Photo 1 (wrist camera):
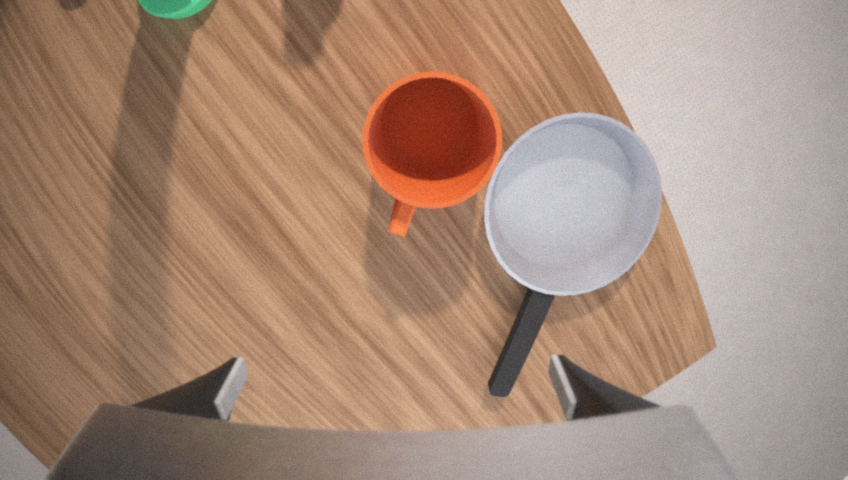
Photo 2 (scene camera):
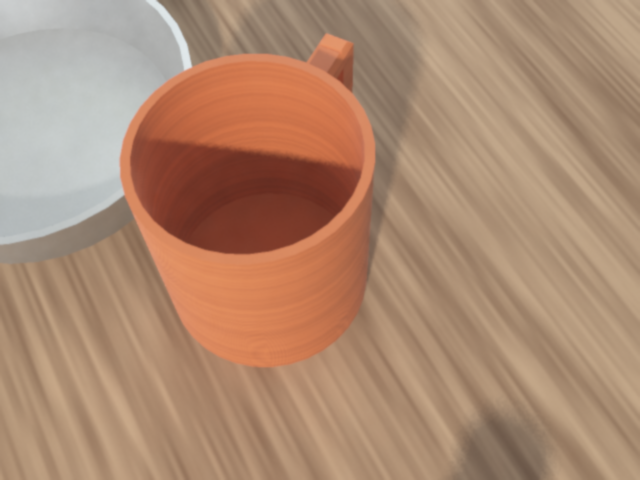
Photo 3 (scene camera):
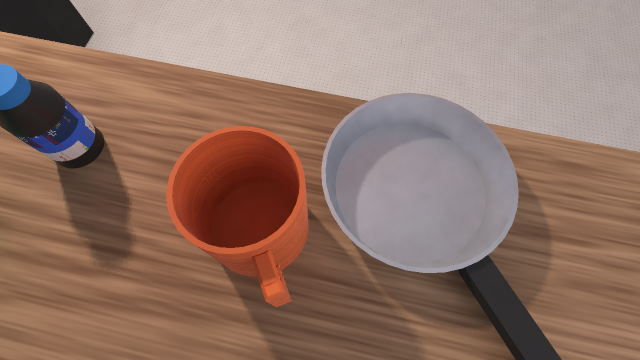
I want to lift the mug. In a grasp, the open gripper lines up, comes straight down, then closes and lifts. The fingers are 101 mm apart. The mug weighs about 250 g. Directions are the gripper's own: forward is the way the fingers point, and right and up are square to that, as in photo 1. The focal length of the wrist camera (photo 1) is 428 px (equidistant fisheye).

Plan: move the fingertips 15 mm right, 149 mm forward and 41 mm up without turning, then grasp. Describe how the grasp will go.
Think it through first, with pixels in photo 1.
Open fingertips: (346, 154) and (511, 151)
Their height above the table: 97 mm
Way in: clear.
Between the pads: nothing. They close 4 mm short of it.
Answer: The fingers miss it, and close on air.

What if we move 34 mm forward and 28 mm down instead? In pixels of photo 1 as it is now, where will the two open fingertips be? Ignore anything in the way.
(286, 367) and (520, 365)

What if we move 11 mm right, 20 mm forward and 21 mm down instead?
(299, 376) and (554, 371)
